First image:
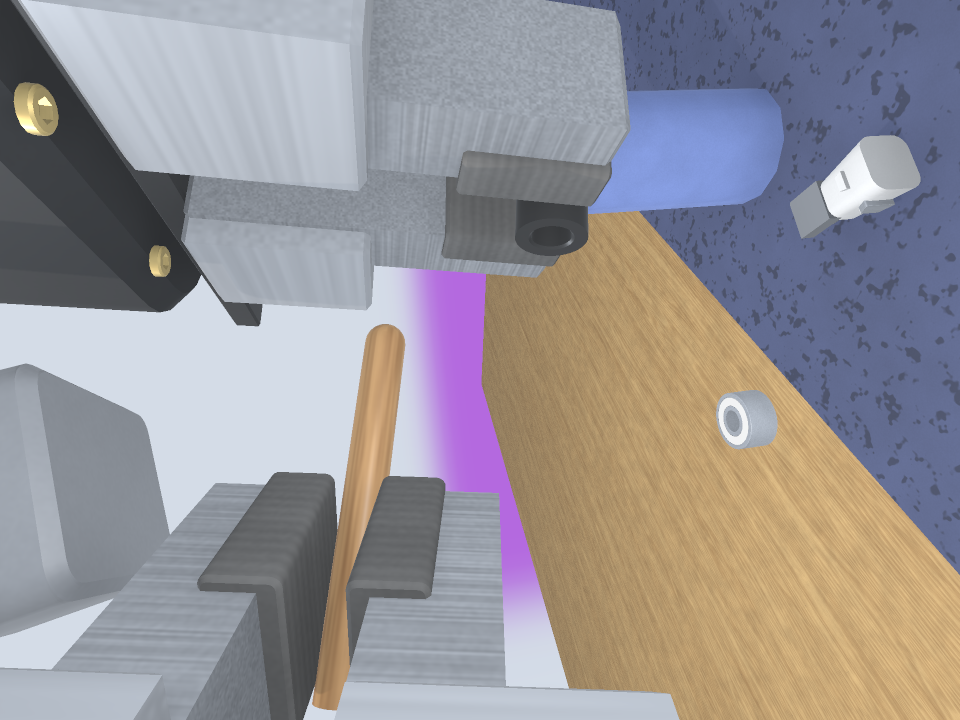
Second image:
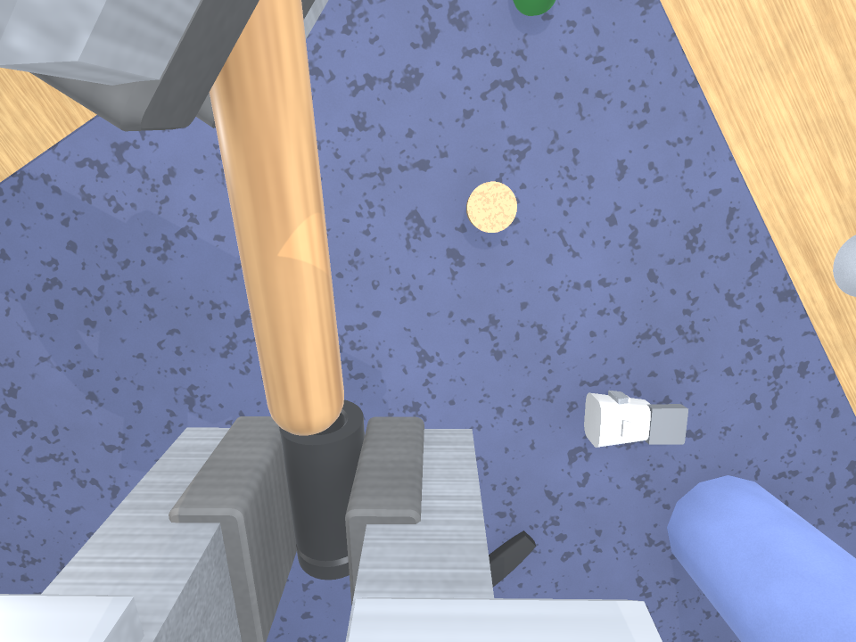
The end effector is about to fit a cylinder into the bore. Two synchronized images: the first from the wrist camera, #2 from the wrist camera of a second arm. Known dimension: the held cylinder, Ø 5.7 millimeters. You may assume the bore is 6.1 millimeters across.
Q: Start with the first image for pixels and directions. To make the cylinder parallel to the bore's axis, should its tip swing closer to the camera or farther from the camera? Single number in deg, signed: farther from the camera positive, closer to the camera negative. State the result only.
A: -1.3

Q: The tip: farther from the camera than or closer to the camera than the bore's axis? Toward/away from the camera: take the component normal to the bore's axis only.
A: farther

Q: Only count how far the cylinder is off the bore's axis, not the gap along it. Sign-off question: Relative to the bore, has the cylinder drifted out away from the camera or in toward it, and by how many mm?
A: Out away from the camera, 2.3 mm

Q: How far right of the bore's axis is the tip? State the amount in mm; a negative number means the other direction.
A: -23.4

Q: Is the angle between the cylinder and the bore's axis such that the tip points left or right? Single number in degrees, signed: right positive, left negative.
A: +1.3
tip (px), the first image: (387, 325)
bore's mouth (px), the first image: (551, 238)
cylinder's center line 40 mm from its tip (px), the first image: (347, 629)
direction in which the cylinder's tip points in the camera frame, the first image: [0.07, -0.94, 0.33]
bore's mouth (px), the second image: (321, 419)
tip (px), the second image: (310, 427)
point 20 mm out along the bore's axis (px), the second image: (307, 274)
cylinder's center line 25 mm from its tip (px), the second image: (258, 68)
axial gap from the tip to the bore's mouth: 14.7 mm
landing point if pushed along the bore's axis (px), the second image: (326, 565)
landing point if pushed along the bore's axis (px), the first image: (397, 236)

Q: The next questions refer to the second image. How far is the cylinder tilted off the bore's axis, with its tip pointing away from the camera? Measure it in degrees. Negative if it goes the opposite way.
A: +1.1
